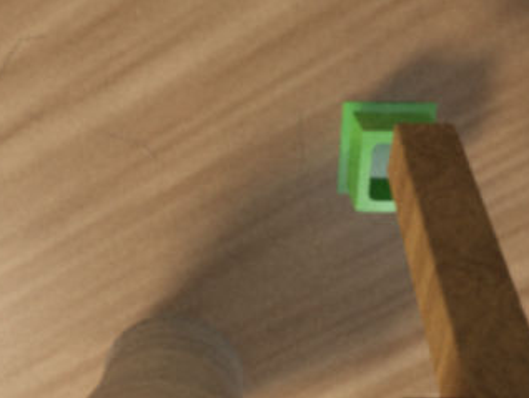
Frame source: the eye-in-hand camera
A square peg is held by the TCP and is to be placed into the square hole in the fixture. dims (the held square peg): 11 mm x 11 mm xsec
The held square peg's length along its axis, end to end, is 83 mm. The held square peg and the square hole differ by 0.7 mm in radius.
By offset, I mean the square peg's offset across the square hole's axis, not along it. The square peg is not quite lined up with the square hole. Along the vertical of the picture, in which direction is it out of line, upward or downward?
Upward
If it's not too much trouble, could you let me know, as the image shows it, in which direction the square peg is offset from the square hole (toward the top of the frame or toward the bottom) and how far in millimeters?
Toward the top of the frame, 9 mm
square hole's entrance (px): (399, 172)
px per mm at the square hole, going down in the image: 4.7
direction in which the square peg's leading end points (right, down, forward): [0.00, -0.74, 0.68]
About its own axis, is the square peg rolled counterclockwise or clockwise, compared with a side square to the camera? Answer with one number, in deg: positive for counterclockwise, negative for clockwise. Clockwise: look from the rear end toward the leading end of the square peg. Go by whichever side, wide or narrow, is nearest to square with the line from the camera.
-24
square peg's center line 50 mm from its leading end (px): (479, 347)
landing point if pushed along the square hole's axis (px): (404, 128)
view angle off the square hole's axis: 20°
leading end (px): (420, 149)
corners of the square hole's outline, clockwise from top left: (372, 142), (433, 143), (425, 201), (367, 201)
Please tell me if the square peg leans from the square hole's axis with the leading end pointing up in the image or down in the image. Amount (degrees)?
up, 17°
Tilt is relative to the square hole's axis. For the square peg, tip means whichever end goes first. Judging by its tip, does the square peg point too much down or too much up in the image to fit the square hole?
up
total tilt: 17°
